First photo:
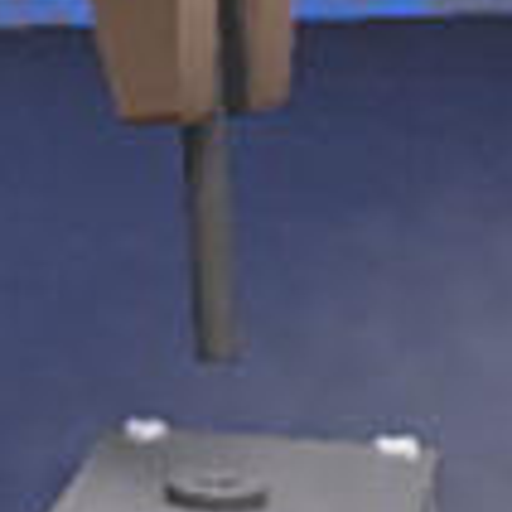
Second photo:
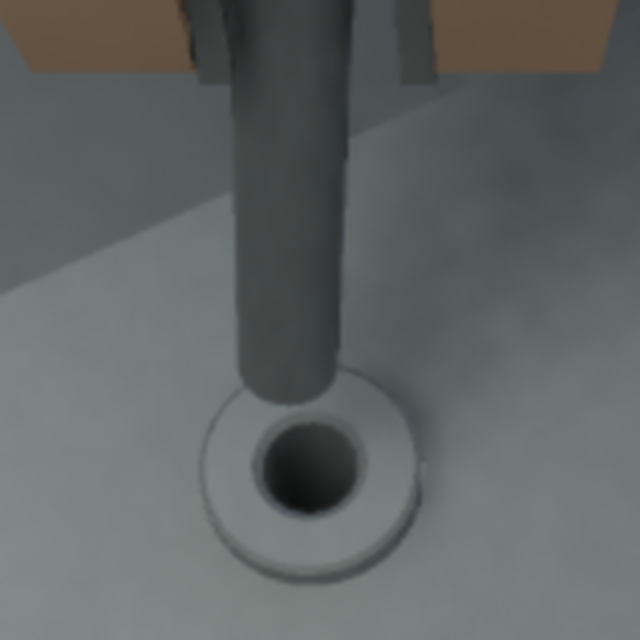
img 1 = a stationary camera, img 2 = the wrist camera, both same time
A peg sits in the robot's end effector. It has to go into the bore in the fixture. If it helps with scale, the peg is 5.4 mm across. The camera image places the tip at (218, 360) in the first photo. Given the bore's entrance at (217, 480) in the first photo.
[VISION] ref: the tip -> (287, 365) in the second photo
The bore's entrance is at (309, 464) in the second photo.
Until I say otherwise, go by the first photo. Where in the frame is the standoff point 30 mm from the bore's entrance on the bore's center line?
(228, 243)
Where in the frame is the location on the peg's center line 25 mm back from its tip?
(205, 158)
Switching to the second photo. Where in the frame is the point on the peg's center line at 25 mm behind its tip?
(291, 83)
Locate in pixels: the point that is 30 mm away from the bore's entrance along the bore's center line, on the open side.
(261, 273)
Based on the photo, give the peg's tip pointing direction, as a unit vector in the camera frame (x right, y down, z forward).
[-0.08, 0.49, 0.87]
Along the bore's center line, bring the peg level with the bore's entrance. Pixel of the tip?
(309, 453)
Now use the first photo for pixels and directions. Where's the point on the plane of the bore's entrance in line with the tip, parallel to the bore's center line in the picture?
(212, 479)
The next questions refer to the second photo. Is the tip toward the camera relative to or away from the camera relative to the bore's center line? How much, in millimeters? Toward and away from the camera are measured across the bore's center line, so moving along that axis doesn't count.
away, 1 mm
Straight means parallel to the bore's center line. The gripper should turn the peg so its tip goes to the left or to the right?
So the tip goes to the right.
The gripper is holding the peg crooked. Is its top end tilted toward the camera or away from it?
away
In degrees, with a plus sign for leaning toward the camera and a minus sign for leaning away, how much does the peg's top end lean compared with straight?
-9°
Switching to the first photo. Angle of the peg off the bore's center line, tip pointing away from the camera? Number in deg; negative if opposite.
-10
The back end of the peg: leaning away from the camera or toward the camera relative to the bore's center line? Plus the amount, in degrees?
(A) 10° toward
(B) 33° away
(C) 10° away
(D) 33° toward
C
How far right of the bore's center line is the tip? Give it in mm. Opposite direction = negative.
-1
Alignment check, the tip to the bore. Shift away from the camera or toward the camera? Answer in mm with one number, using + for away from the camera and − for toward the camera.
0
